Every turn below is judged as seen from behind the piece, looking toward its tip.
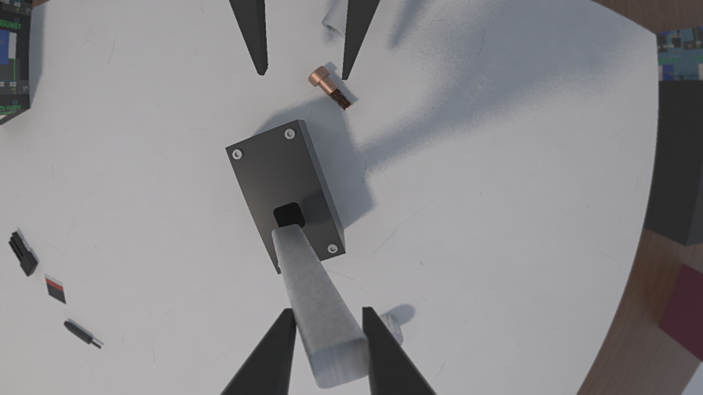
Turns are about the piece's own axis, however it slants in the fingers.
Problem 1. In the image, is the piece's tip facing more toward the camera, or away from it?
away
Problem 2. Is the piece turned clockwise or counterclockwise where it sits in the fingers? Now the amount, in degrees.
7° counterclockwise
